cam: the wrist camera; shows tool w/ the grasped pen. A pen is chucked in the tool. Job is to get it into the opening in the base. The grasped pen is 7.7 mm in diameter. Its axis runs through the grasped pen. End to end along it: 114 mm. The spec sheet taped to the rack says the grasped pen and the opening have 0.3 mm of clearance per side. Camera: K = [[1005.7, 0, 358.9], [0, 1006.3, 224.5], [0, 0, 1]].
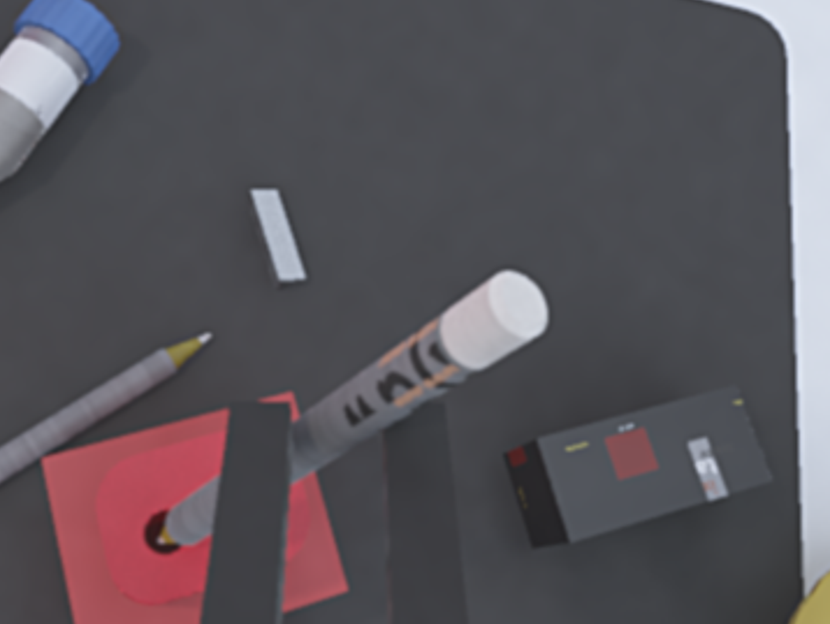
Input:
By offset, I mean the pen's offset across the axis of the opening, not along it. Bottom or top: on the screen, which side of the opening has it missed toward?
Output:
bottom

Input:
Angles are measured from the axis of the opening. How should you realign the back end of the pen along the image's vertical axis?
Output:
Tilt it down

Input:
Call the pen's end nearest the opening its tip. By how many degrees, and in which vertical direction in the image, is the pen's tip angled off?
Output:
9.0° down

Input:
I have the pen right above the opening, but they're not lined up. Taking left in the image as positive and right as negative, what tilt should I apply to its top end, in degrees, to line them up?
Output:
17.6°

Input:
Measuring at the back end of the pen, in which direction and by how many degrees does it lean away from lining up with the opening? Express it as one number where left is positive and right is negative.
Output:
-17.6°

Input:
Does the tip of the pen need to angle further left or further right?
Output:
Further right

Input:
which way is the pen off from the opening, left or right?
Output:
left

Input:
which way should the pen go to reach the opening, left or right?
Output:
right

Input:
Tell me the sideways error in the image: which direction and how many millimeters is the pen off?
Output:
Left, 1 mm
